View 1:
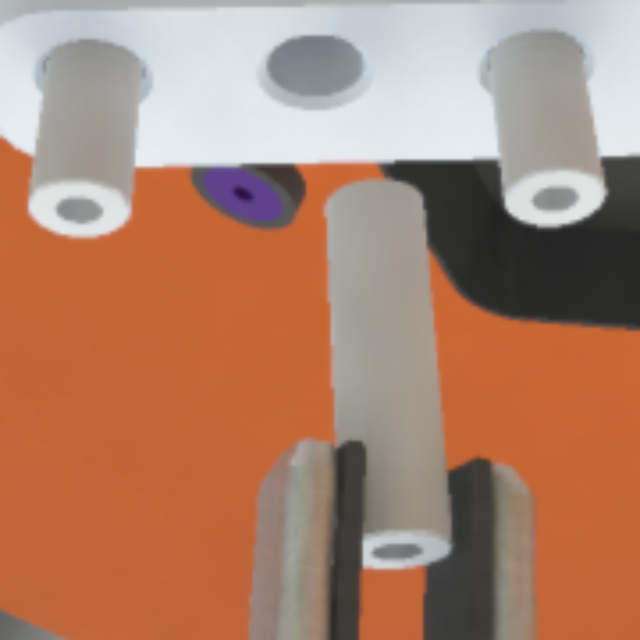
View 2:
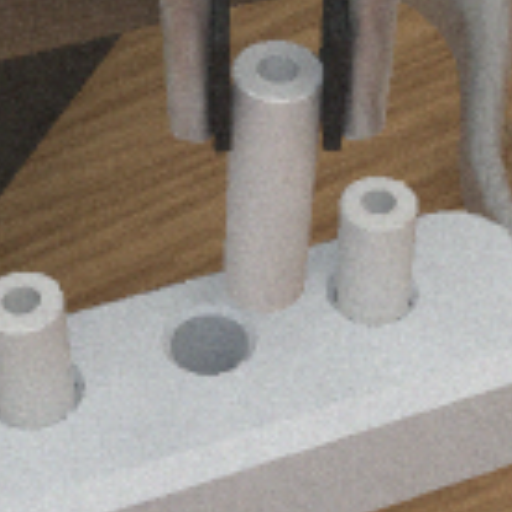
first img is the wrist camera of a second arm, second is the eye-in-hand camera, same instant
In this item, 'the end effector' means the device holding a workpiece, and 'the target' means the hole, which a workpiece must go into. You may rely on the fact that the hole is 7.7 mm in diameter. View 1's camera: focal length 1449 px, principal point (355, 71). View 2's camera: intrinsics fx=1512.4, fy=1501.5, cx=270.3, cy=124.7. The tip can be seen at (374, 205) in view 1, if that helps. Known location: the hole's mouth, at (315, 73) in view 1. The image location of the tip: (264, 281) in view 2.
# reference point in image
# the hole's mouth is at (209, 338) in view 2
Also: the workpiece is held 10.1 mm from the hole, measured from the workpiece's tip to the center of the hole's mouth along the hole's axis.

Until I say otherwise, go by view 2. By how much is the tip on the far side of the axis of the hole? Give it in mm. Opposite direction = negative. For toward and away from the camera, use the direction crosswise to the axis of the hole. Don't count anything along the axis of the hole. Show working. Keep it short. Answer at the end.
View 2: tip at (264, 281), hole at (209, 338)
View 1: tip at (374, 205), hole at (315, 73)
Let g be the gap along the axis, d the offset away from view 2's camera, and s the offset to the right in view 2
s ≈ 5.3 mm
In view 2 it looks 5.1 mm out along the axis: 0.66 g + 0.75 d - 0.02 s = 5.1
In view 1 it looks 10.1 mm out along the axis: 0.77 g - 0.6 d + 0.22 s = 10.1
Solving: g = 10.1 mm, d = -1.9 mm
Answer: -1.9
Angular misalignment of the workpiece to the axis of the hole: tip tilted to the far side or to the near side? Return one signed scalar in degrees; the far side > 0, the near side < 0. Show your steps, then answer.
If it were straight, the workpiece would be seen about 43° from end-on
It's seen about 40° from end-on
Its tail end leans 43 - 40 = 3° to the near side, so its tip points to the far side
Answer: 3
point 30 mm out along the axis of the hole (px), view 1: (322, 427)
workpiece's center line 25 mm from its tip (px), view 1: (395, 531)
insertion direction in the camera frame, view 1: [-0.03, -0.77, 0.64]
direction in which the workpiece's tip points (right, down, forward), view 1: [-0.05, -0.81, 0.59]
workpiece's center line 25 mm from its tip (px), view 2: (277, 81)
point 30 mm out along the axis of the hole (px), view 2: (202, 103)
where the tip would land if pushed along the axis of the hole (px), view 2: (264, 353)
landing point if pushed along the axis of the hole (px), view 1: (369, 101)
